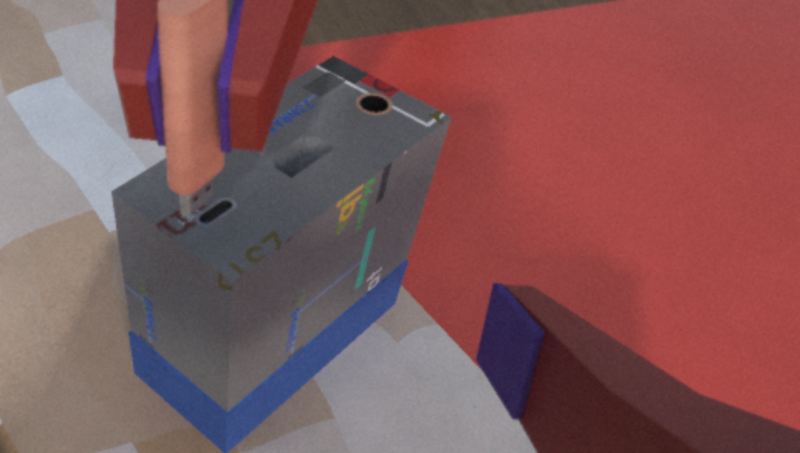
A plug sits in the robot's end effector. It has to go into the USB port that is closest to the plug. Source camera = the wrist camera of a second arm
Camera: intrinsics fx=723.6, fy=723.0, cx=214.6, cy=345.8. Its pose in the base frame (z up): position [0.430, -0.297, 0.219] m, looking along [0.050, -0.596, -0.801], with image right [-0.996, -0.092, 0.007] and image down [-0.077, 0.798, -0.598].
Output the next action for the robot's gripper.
Twist the plug 6° clockwise, as seen from its top. Shift the plug 4 mm right and 7 mm away from the camera. Then slide it straight in.
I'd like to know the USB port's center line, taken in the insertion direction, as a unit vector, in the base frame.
[0.00, 0.00, -1.00]
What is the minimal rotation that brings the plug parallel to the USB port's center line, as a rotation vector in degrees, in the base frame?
[1, 0, 0]
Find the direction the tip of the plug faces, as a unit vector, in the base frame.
[0.00, -0.02, -1.00]
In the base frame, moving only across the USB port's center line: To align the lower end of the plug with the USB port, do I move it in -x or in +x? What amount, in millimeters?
-x, 3 mm
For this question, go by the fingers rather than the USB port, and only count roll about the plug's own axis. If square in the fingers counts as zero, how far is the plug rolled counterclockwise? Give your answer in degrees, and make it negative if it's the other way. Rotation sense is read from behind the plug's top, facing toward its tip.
-31
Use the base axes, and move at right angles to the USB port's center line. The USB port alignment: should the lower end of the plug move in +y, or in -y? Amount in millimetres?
-y, 8 mm
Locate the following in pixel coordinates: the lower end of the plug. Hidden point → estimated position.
[196, 204]
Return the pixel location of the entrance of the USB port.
[215, 211]
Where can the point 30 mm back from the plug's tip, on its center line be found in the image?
[194, 61]
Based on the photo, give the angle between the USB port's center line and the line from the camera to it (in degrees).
47°
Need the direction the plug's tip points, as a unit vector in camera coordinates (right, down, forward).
[-0.01, 0.58, 0.81]
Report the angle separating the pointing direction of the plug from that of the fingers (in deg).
76°
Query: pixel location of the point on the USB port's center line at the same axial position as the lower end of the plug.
[216, 177]
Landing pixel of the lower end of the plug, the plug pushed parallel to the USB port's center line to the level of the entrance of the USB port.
[197, 237]
